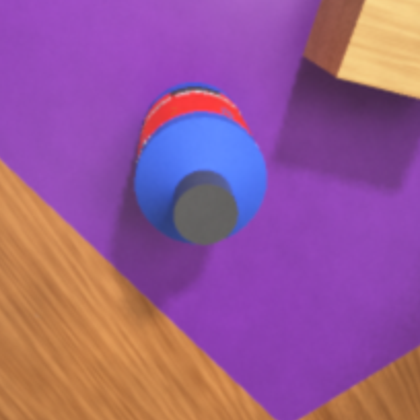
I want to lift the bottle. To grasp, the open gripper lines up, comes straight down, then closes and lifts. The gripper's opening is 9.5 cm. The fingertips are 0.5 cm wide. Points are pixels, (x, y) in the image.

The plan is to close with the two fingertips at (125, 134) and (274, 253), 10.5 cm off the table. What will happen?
It's held firmly, and lifts cleanly.
